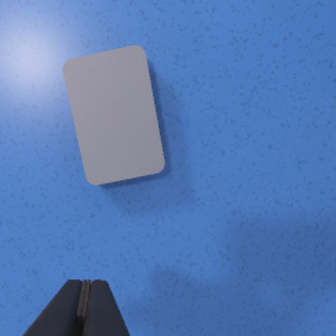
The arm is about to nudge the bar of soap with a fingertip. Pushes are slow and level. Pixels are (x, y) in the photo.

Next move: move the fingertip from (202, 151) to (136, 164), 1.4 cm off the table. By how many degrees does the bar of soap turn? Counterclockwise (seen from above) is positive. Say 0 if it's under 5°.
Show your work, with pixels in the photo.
In the photo, it goes mostly left.
The center of mass is at (114, 117).
The push's line passes below the center of mass.
Pushing left, below the center of mass, turns it clockwise.
Answer: -24
